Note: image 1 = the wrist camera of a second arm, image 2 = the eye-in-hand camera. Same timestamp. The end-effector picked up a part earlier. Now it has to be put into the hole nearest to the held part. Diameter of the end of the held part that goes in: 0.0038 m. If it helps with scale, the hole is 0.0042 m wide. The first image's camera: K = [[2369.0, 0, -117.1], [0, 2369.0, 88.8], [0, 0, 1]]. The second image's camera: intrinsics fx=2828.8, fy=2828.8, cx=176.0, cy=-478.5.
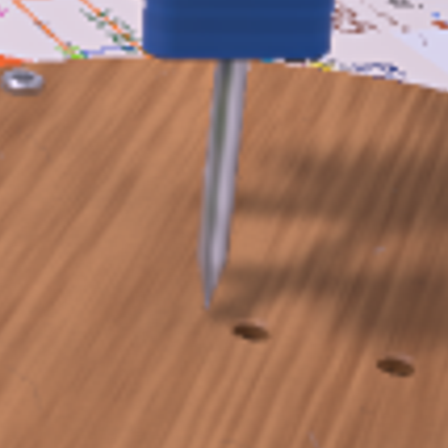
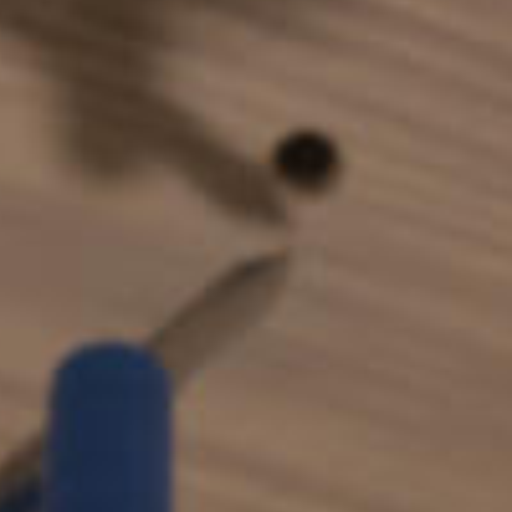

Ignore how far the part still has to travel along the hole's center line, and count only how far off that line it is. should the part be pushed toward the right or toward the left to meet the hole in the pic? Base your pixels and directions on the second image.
toward the right
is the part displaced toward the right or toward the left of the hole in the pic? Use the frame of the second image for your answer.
toward the left
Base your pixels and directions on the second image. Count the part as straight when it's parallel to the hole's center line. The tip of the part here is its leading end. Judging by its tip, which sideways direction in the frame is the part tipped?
Right
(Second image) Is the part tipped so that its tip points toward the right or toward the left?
Its tip points toward the right.
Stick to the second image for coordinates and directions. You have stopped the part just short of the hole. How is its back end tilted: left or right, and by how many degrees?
Left, 30°
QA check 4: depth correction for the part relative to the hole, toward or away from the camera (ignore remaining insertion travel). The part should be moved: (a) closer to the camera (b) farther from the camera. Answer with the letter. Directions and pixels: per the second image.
a
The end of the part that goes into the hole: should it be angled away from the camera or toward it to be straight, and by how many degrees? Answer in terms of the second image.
Toward the camera, 7°
